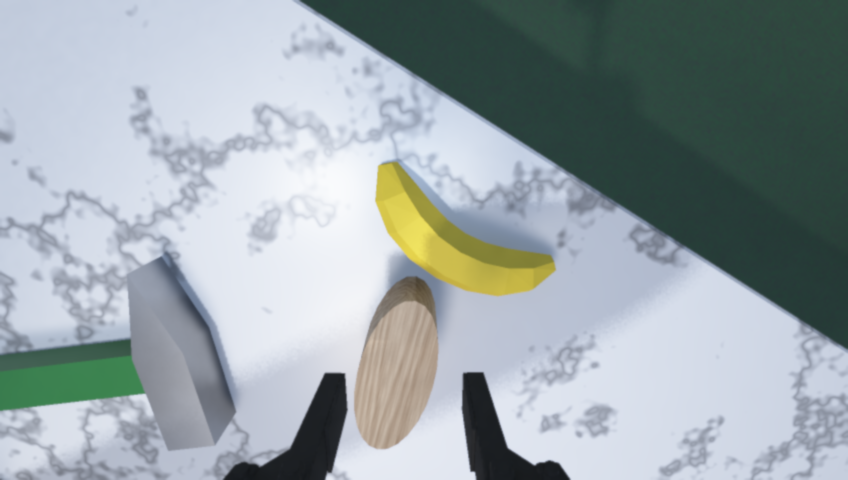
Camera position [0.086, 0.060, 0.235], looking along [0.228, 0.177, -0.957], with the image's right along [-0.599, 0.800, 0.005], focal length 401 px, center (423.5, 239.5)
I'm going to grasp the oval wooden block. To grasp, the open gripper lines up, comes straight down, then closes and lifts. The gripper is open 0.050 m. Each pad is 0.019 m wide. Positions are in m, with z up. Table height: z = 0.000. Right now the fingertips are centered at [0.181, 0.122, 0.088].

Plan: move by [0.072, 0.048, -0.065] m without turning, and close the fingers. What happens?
It slips out as the fingers close.
